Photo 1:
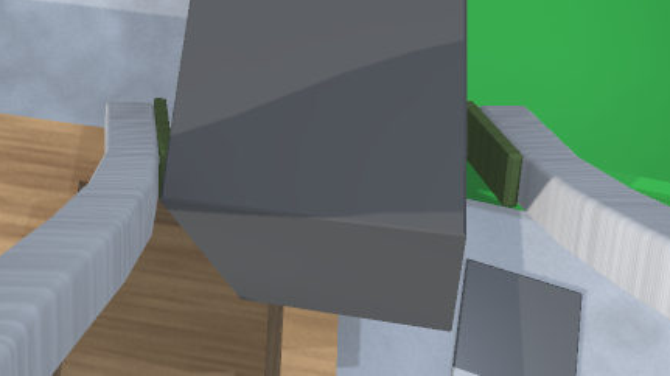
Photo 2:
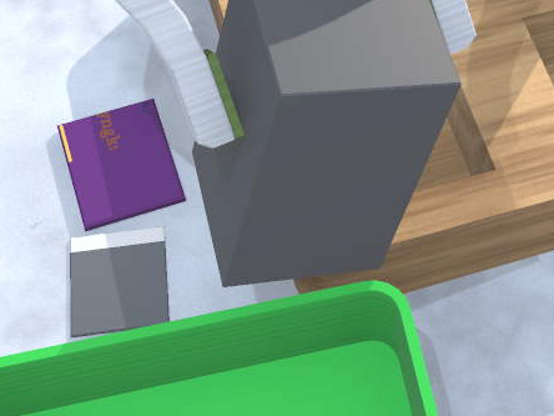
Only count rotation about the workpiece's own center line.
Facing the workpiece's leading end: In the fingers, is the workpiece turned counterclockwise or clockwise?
Counterclockwise
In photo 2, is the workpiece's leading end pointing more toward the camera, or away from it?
Away
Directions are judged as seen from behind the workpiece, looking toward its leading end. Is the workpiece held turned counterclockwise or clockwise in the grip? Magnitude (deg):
10 deg clockwise
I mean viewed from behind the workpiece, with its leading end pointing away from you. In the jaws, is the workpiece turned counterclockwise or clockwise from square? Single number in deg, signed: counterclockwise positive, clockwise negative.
-10
